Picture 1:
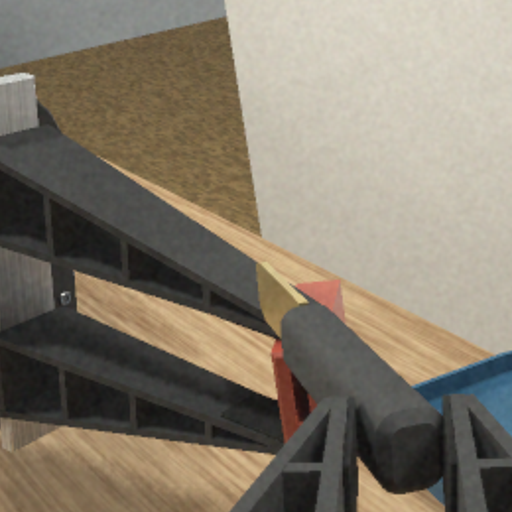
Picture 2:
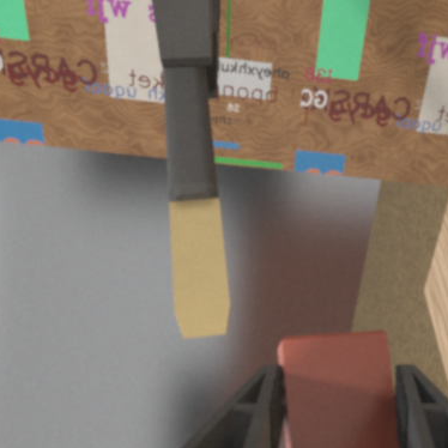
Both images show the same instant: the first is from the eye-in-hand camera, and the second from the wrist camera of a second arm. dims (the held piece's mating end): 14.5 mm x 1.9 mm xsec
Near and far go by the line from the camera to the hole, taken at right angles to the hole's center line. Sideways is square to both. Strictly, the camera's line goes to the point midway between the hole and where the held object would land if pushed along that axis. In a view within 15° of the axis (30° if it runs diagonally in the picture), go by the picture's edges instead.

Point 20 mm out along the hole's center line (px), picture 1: (291, 427)
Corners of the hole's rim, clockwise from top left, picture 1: (289, 366), (303, 365), (311, 422), (297, 423)
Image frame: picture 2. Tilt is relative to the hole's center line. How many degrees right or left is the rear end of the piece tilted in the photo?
2° left.
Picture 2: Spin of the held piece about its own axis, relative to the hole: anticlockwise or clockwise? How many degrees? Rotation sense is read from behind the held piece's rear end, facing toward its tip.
Clockwise, 3°
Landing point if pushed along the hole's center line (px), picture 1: (260, 281)
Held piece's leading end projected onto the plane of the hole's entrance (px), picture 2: (205, 342)
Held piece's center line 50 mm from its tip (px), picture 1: (310, 340)
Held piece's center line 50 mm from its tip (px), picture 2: (193, 193)
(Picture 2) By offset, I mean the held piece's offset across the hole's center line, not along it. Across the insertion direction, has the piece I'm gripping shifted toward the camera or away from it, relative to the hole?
It has shifted toward the camera.
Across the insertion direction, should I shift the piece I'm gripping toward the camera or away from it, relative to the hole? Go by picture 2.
I should shift it away from the camera.
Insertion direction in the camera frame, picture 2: [0.10, 0.98, -0.19]
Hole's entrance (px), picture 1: (300, 394)
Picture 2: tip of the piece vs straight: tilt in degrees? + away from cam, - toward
-21°
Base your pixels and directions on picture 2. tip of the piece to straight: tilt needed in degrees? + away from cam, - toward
+21°
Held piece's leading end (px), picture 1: (259, 283)
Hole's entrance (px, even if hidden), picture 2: (322, 337)
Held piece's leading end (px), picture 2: (204, 335)
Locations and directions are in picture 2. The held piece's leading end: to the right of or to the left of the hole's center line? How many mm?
Left, 31.2 mm
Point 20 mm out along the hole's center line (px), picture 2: (315, 267)
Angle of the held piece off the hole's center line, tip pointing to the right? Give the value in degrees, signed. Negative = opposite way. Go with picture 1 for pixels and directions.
-18
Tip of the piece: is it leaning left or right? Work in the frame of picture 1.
Left.
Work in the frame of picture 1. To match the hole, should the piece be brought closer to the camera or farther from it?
Farther
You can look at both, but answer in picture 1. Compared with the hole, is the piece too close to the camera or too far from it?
Too close
